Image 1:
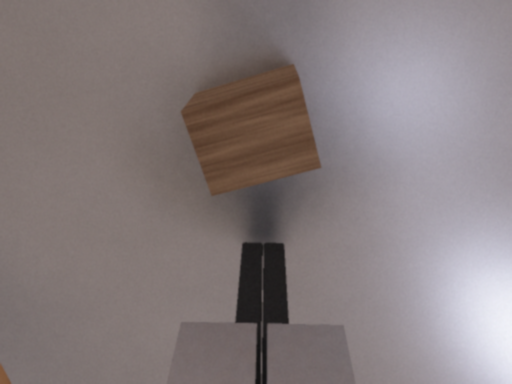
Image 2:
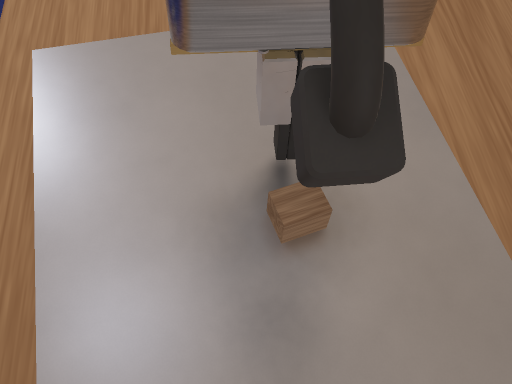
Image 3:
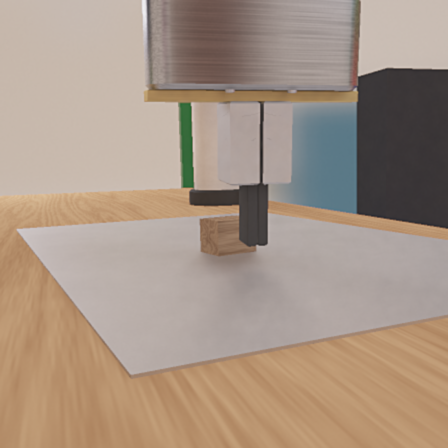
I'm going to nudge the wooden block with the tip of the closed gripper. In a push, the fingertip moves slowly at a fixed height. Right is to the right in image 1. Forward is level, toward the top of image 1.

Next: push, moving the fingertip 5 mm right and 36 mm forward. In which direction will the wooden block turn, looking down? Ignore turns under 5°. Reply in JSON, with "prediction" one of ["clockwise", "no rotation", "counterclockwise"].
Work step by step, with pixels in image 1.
The push goes from (262, 262) to (283, 149).
In image 1, it goes mostly up.
The center of mass is at (254, 127).
The push's line passes right of the center of mass.
Pushing up, right of the center of mass, turns it counterclockwise.
Answer: {"prediction": "counterclockwise"}

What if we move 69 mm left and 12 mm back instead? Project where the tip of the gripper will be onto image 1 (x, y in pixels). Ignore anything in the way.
(44, 292)

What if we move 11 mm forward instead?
(263, 230)

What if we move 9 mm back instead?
(261, 287)

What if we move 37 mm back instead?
(260, 353)
